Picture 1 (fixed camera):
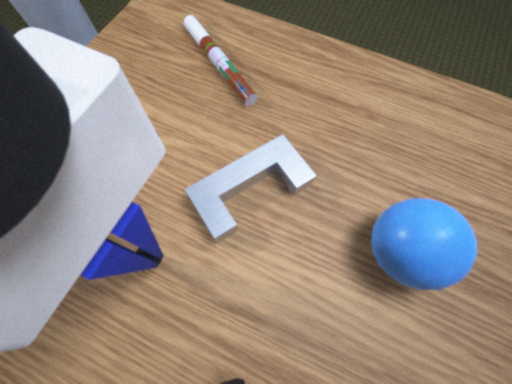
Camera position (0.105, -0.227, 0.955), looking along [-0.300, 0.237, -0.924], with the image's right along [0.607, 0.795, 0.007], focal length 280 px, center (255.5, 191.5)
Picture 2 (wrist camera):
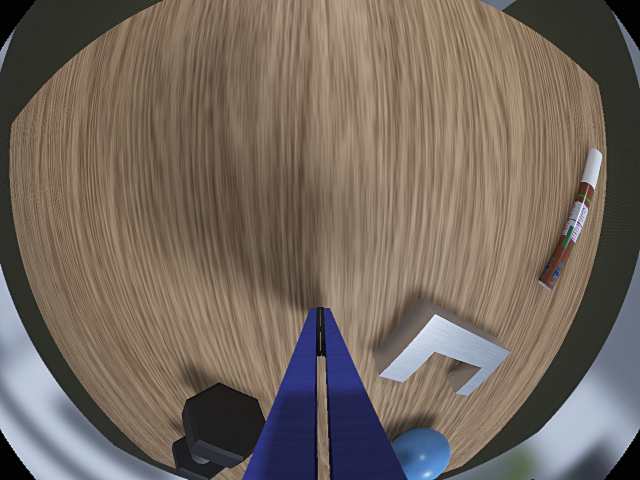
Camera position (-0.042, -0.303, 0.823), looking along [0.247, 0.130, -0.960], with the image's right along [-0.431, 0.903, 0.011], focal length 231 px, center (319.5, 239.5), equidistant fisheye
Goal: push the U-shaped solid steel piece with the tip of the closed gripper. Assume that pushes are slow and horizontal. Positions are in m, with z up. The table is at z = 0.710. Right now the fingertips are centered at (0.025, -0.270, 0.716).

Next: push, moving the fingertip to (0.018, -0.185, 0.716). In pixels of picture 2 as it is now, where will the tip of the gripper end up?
(435, 343)

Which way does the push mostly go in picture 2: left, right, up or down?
right

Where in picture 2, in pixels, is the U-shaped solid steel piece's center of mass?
(456, 350)

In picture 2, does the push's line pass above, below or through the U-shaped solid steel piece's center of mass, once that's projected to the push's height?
Through it

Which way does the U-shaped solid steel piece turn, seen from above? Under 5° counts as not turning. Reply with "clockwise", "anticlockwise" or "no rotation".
no rotation
